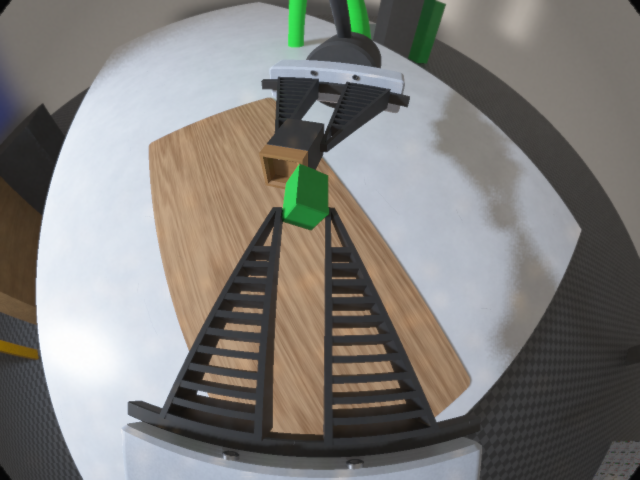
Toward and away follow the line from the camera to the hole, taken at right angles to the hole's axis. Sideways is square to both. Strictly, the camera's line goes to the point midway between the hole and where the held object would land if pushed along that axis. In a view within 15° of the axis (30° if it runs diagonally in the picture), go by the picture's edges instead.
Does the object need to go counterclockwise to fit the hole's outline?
Yes
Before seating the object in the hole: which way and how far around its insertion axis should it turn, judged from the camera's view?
counterclockwise 30°
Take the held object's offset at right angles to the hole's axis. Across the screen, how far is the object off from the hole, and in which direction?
11 mm to the right
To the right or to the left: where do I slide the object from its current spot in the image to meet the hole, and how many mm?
To the left, 11 mm
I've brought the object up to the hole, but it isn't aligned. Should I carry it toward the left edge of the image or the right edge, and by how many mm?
The left edge, 11 mm
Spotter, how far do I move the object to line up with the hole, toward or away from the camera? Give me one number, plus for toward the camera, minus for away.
-9 mm
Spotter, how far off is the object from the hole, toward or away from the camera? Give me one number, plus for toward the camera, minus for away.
+9 mm
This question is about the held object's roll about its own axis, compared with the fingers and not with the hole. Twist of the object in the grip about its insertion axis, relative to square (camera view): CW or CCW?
CW
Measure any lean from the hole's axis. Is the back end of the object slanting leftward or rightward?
It slants rightward.
